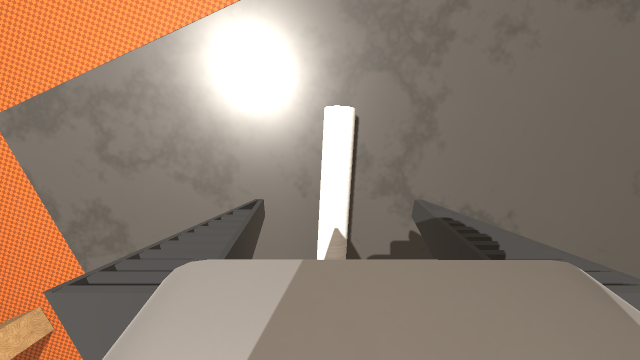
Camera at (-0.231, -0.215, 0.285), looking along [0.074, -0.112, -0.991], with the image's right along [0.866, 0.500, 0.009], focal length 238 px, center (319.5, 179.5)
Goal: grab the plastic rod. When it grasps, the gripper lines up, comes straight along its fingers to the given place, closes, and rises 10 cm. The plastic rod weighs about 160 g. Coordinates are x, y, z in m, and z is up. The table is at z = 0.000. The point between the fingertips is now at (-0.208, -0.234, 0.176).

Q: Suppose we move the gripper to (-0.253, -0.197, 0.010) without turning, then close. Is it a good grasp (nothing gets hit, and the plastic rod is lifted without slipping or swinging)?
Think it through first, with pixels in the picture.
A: Open fingertips: (277, 123) and (339, 124)
Their height above the table: 0.010 m
Way in: a finger hits the plastic rod at (341, 132).
Answer: No

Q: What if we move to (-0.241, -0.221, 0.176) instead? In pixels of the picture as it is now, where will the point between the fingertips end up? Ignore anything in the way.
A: (291, 146)

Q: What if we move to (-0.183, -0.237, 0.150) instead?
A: (370, 222)

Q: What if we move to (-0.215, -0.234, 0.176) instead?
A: (326, 200)

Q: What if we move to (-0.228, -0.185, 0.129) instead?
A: (345, 109)
